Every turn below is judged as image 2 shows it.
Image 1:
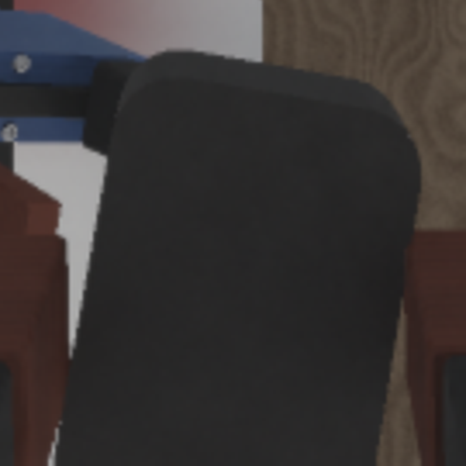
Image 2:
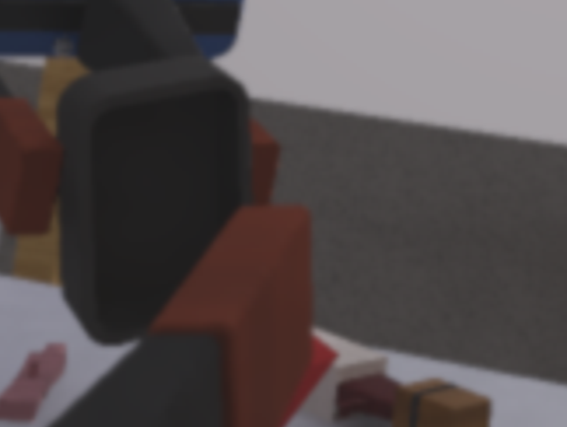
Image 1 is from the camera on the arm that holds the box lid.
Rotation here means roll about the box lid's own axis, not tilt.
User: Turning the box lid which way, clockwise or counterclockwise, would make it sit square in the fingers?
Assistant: Clockwise
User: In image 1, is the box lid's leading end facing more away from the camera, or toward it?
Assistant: Away
